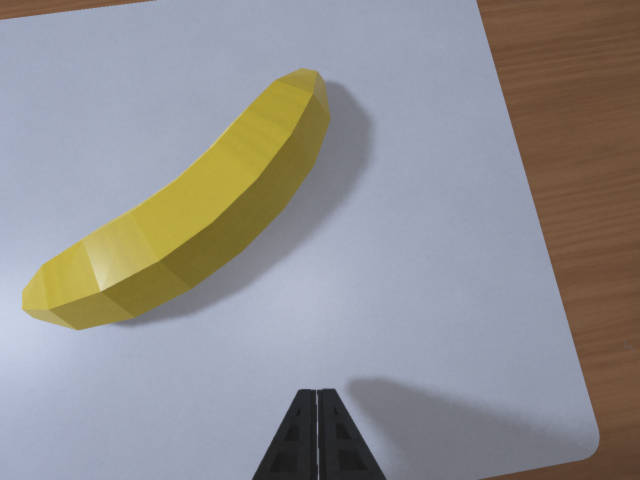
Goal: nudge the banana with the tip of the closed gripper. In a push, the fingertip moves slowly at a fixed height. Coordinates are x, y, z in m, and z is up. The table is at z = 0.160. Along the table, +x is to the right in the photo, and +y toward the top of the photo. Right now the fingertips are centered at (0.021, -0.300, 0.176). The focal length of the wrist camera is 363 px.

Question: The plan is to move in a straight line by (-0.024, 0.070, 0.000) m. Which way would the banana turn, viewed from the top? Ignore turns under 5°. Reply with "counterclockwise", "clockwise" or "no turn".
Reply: counterclockwise
